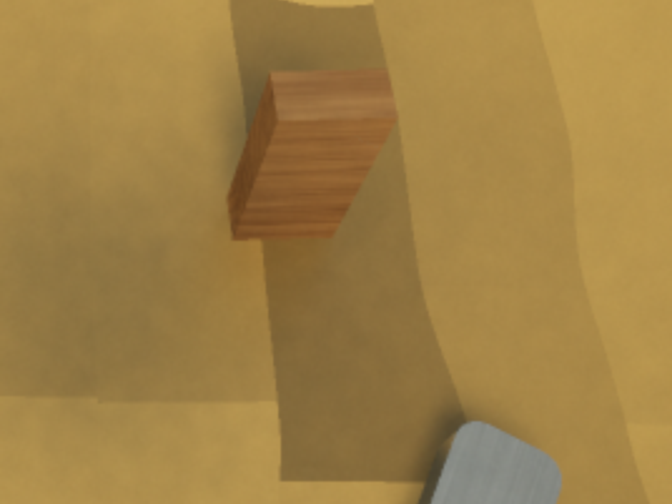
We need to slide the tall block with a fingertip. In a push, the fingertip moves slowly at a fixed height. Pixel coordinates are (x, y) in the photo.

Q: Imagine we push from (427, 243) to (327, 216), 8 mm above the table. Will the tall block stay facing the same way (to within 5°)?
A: Yes
